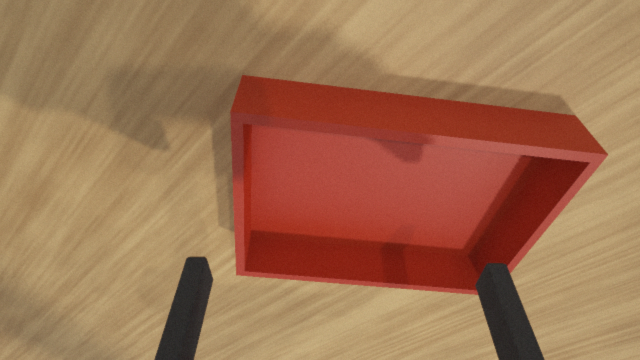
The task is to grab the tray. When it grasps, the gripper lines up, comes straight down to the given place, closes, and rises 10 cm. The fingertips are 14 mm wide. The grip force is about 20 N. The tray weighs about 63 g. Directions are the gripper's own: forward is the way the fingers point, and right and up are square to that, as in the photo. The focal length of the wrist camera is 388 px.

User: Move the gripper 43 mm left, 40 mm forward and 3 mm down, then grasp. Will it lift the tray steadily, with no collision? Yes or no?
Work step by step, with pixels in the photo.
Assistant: Open fingertips: [131, 189] and [349, 193]
Their height above the table: 10 mm
Way in: clear.
The fingers overlap it by 14 mm from their tips.
Width at the pads: 4 mm
Once gripped, the pads press on it head-on.
Weight: about 63 g
Center of mass: [386, 196], 61 mm horizontally from the middle of where it's gripped
The pads can hold that.
Answer: Yes

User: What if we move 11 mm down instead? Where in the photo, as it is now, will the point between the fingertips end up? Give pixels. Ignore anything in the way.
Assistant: [343, 286]
